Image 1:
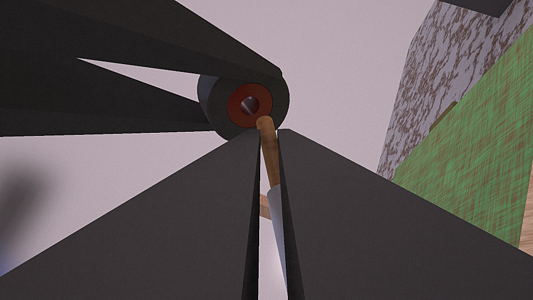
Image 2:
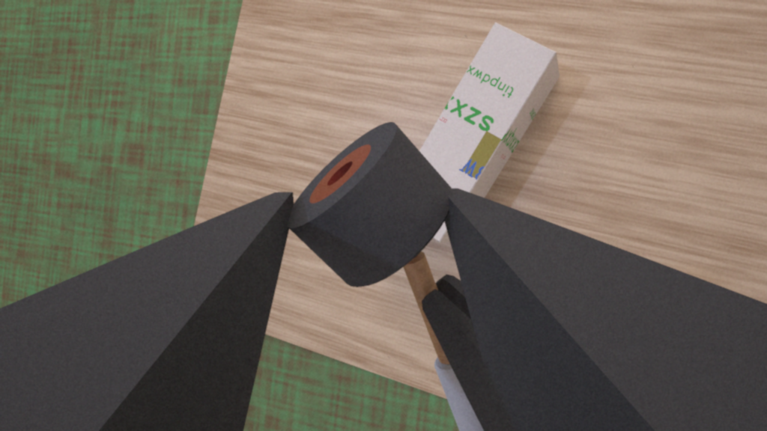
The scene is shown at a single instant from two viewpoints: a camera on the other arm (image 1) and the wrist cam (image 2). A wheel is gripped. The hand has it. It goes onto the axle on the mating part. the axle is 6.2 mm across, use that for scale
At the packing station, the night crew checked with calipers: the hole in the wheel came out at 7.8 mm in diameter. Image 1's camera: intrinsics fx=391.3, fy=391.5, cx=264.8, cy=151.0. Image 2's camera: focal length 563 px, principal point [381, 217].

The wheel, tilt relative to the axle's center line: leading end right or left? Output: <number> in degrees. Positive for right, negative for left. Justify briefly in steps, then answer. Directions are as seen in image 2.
Leading end at [398, 234]
20 mm back along its center line: [341, 175]
If it were straight, that would be at [369, 158]
The difference has a component of 32.1 px left
At about 4.44 px/mm, that's 32.1 / 4.44 = 7.2 mm
Its back end leans asin(7.2 / 20) = 21° that way, so its leading end points right
So: 21
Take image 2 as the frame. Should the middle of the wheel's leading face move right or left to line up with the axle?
right
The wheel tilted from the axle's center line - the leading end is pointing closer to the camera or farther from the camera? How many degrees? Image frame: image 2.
0 degrees
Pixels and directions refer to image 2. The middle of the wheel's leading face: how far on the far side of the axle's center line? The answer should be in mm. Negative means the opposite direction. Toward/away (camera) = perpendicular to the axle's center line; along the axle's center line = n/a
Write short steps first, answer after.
Image 2: leading end at [398, 234], axle at [411, 254]
Image 1: leading end at [250, 106], axle at [263, 120]
Let g be the gap along the axis, d the offset away from image 2's camera, and s the offset to the right in image 2
s ≈ -1.4 mm
In image 2 it looks 5.6 mm out along the axis: 0.9 g + 0.43 d = 5.6
In image 1 it looks -3.8 mm across the axis (right is positive): 0.79 d + 0.61 s = -3.8
Solving: g = 8.0 mm, d = -3.7 mm
So: -3.7
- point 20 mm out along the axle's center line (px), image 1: [255, 86]
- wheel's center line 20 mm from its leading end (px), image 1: [236, 89]
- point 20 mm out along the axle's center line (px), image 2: [384, 182]
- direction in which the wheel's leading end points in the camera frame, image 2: [0.65, 0.68, 0.33]
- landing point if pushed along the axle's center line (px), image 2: [408, 262]
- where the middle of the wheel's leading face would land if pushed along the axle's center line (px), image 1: [253, 120]
